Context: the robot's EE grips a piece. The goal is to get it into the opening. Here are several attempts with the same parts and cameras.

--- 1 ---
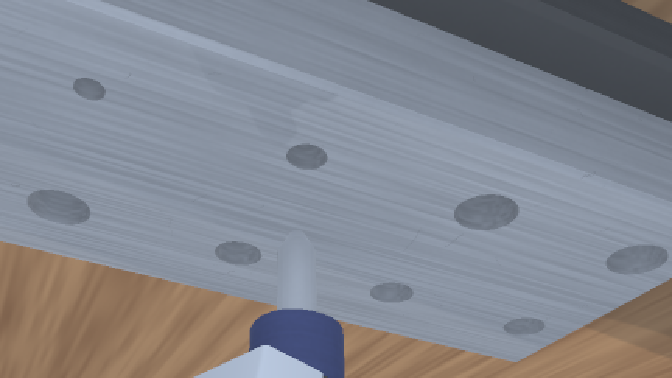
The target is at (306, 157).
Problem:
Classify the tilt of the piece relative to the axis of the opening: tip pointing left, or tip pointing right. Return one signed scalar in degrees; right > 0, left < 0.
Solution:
-3
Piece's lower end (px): (296, 234)
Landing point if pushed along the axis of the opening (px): (301, 171)

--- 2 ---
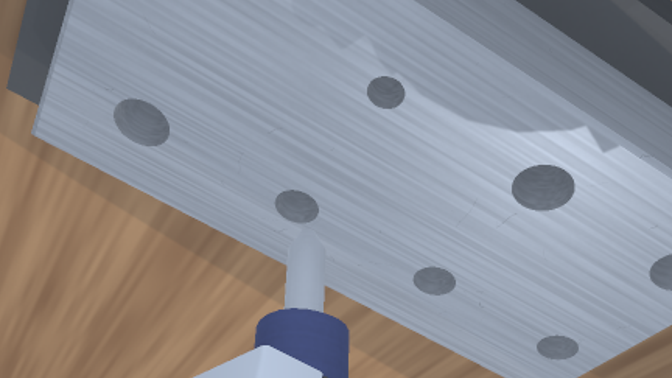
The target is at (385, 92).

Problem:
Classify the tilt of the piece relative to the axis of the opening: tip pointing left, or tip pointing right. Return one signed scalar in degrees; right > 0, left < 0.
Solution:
-11
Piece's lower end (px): (307, 233)
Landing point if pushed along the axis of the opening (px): (341, 118)

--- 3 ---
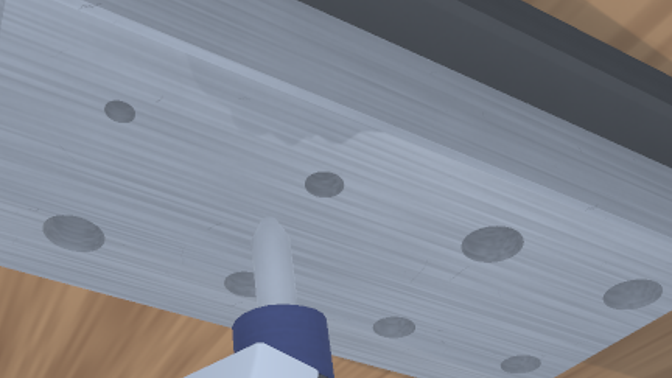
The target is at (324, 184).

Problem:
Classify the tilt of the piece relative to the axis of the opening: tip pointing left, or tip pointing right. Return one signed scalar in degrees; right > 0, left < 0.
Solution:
-9
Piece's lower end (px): (268, 221)
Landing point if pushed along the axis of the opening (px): (273, 164)

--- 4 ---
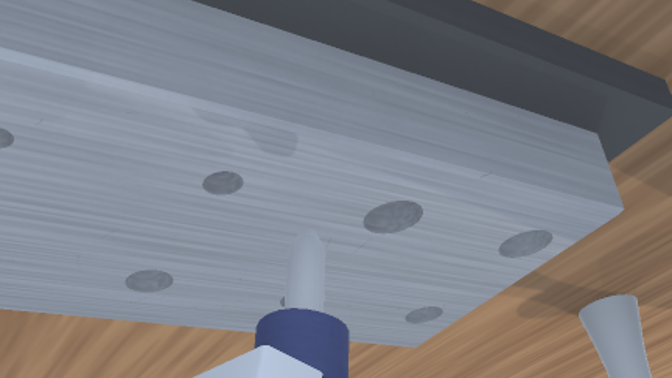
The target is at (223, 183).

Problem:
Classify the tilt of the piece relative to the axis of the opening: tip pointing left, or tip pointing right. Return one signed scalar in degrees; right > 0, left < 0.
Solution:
11
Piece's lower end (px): (307, 233)
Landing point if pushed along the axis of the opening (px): (298, 177)

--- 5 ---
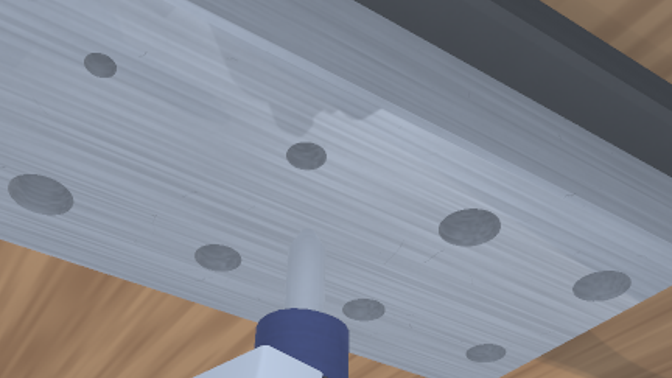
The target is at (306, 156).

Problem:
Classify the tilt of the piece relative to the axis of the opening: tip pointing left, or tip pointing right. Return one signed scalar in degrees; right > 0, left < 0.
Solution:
0
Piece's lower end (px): (307, 233)
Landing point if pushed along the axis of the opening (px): (311, 169)
